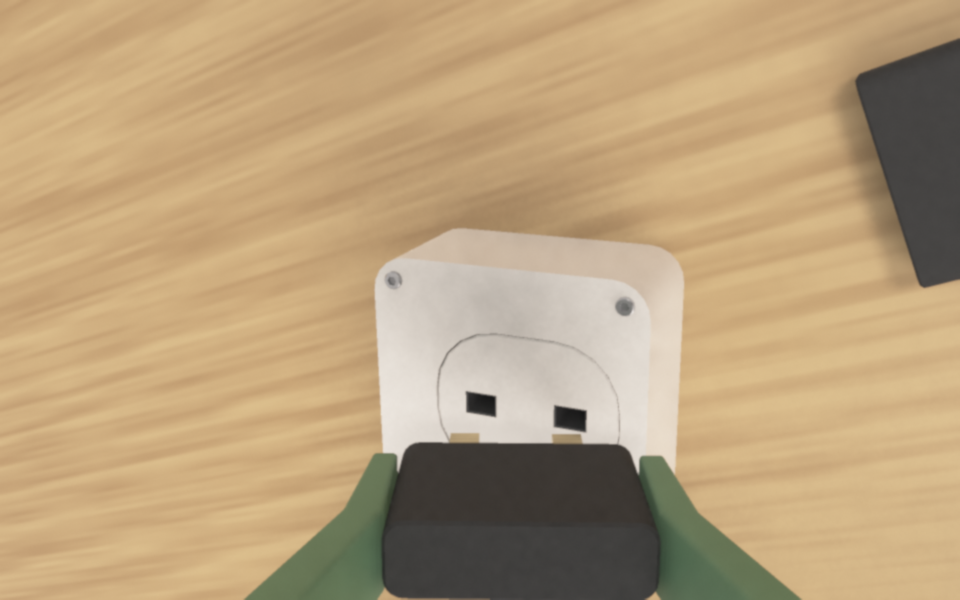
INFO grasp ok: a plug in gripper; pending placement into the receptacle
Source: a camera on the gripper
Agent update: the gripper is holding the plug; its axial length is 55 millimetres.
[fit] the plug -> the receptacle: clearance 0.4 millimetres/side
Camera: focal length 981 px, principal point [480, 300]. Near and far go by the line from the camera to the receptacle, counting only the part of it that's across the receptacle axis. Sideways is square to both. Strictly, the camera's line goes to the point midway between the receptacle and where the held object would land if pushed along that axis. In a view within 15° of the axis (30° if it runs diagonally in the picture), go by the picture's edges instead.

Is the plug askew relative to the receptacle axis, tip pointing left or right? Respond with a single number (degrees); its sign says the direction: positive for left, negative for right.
+14
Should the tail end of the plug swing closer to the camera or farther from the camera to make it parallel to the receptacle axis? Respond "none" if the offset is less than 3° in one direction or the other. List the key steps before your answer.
Tip at [515, 441]
50 mm back along its center line: [519, 548]
If it were straight, that would be at [408, 558]
The difference has a component of 69.9 px closer to the camera
At about 4.53 px/mm, that's 69.9 / 4.53 = 15.4 mm
Its tail end leans asin(15.4 / 50) = 18° that way, so its tip points farther from the camera
Final answer: Farther
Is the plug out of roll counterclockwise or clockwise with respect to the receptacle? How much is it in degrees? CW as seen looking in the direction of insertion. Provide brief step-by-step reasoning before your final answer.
Across its tip, its midline runs from [450, 440] to [580, 441]
Matched to the receptacle, that would run from [450, 440] to [580, 441]
So it's rolled about 0°
Final answer: 0°
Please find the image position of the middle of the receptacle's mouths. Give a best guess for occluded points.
[524, 411]
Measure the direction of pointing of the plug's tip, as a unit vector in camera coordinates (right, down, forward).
[0.02, -0.22, 0.97]
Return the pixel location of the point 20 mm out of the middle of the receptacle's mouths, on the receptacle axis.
[490, 447]
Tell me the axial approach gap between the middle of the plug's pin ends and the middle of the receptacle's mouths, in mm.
12.6 mm
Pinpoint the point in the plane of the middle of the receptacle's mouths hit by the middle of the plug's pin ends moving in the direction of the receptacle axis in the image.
[536, 418]
